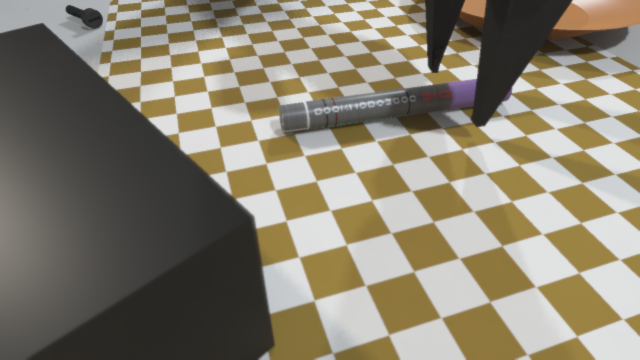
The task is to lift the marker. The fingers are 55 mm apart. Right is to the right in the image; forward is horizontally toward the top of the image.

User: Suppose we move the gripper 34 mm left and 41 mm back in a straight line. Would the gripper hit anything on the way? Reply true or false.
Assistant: true
